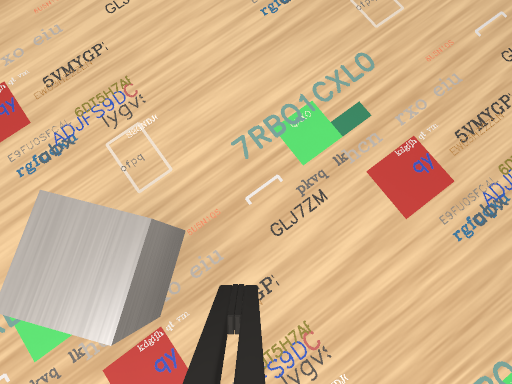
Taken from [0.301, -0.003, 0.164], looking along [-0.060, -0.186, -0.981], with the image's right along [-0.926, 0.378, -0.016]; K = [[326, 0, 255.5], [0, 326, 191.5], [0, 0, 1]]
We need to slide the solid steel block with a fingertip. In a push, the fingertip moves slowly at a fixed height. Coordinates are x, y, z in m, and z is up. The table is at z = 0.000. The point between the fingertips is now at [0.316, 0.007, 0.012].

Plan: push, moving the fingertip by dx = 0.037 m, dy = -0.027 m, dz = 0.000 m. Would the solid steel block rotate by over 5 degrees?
No

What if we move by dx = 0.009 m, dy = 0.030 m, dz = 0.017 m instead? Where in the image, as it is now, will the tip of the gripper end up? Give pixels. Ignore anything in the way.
[241, 382]

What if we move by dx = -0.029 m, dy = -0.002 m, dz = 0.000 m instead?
[296, 262]
